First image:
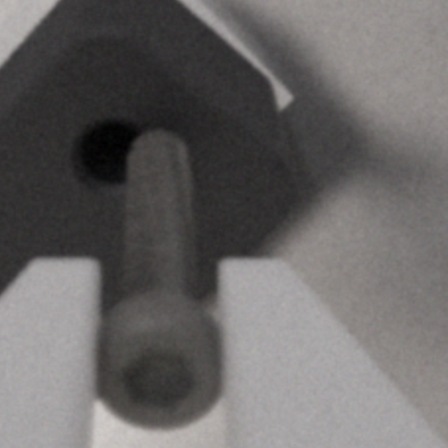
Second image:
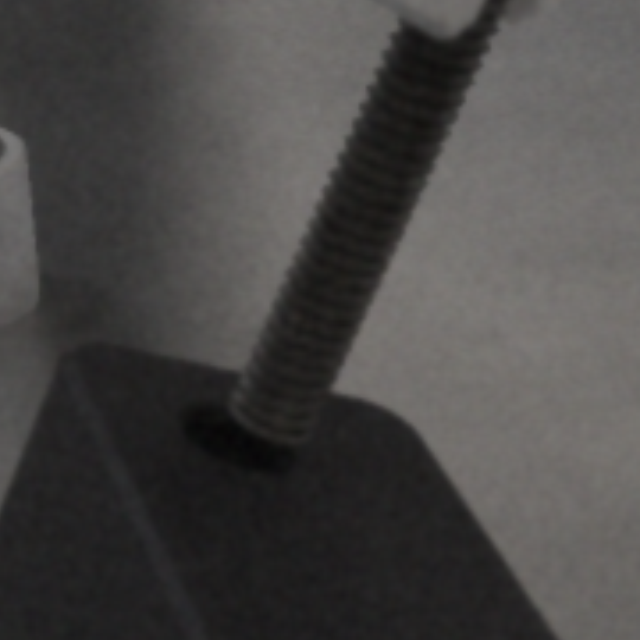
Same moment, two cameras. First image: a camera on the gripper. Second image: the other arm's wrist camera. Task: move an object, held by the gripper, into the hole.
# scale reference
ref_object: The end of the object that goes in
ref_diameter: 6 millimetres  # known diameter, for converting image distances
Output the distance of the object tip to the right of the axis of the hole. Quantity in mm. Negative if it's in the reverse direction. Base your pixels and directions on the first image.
4

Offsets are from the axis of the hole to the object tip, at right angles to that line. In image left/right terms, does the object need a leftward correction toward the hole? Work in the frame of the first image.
Yes

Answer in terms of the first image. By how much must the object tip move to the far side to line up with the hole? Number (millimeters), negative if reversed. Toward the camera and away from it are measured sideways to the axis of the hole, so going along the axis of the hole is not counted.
0
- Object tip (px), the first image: (159, 157)
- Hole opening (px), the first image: (113, 157)
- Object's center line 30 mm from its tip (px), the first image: (159, 314)
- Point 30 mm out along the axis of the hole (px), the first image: (101, 313)
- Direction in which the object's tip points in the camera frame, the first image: [0.00, -0.42, 0.91]
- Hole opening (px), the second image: (237, 438)
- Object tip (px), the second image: (268, 421)
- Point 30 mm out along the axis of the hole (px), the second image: (428, 8)
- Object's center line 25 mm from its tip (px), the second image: (423, 77)
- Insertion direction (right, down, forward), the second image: [-0.39, 0.81, 0.44]
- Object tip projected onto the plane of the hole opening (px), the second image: (267, 423)
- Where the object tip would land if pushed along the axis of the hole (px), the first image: (159, 157)
